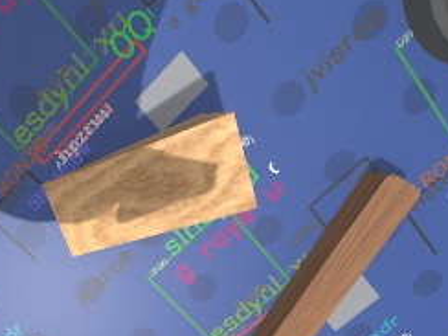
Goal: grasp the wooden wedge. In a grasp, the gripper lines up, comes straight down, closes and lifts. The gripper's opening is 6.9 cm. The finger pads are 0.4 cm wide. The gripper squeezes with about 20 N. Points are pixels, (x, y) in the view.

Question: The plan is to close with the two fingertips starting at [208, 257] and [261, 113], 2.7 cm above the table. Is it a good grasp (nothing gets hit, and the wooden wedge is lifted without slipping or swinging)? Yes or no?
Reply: No
